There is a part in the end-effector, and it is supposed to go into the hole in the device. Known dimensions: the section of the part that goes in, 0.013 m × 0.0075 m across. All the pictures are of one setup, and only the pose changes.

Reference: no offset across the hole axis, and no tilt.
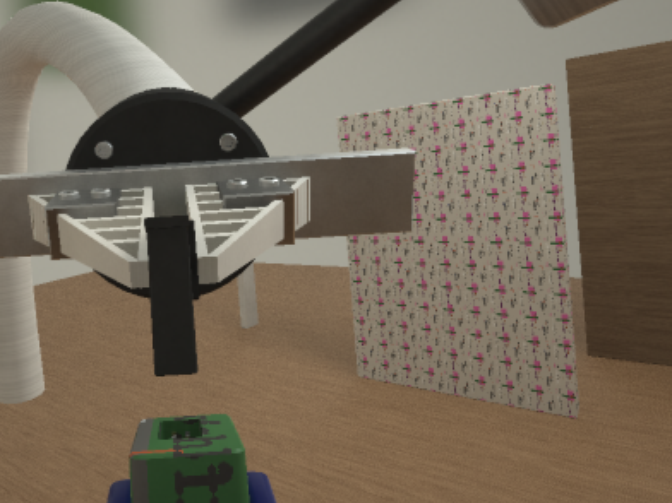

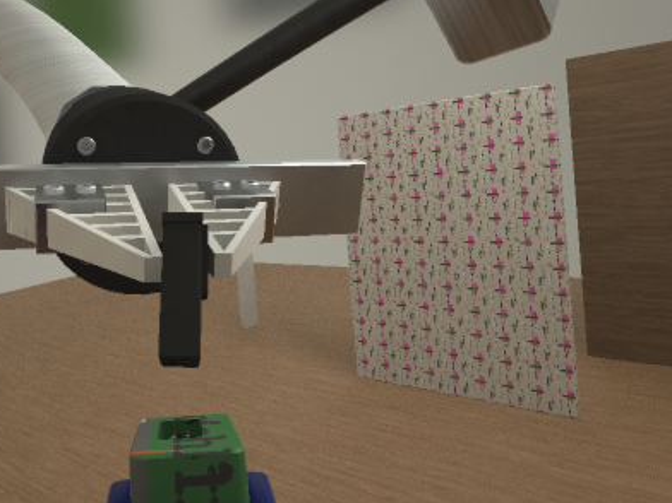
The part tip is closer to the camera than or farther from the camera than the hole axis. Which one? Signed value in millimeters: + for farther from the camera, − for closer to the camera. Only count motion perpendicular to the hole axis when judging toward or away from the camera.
1

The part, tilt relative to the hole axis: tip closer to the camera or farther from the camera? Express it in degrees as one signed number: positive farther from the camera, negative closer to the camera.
-14

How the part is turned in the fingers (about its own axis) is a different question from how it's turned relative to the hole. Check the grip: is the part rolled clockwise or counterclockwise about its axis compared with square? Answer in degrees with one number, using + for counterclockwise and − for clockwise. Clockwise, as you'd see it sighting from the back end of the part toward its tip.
-12

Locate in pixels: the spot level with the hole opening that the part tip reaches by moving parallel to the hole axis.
(183, 426)

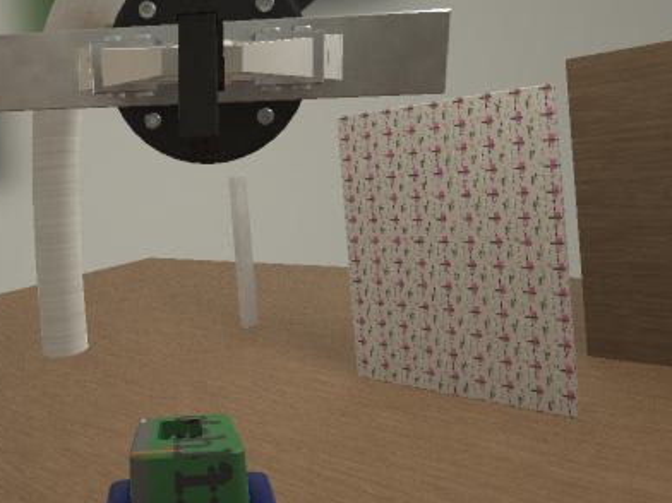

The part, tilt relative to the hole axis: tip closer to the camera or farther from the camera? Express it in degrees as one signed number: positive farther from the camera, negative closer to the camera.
0

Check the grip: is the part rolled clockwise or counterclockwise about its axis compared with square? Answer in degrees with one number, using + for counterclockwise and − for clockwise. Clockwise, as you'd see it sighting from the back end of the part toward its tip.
0

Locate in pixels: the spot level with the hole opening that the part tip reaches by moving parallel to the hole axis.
(222, 426)
